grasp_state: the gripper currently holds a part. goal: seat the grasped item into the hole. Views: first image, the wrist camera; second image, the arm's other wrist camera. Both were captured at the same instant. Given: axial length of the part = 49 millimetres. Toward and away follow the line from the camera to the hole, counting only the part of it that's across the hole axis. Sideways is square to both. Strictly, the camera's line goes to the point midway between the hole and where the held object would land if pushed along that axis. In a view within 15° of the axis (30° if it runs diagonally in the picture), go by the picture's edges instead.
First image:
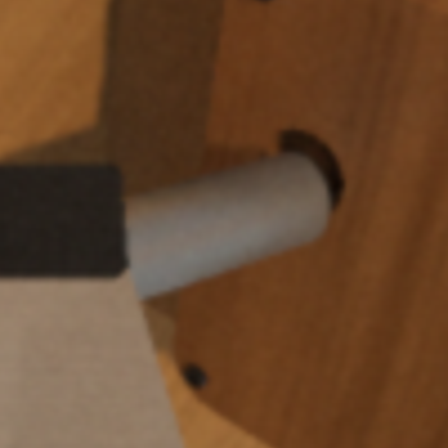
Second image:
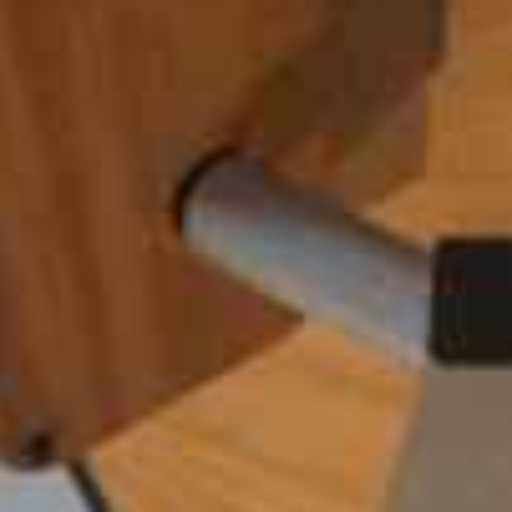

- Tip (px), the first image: (306, 193)
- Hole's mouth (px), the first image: (302, 173)
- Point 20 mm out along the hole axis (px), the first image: (211, 242)
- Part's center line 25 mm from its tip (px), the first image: (147, 244)
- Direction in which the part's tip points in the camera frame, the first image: [0.86, -0.14, 0.48]
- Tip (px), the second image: (209, 198)
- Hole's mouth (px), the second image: (217, 195)
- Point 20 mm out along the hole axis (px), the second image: (327, 297)
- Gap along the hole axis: 1.4 mm
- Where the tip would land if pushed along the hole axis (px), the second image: (202, 192)
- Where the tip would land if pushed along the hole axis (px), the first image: (312, 189)
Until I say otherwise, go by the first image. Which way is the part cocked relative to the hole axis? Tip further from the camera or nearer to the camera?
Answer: Nearer
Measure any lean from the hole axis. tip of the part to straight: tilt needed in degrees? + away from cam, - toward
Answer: +7°
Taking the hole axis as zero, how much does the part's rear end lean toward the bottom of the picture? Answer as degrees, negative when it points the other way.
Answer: -16
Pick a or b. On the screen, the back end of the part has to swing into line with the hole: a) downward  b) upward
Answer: a
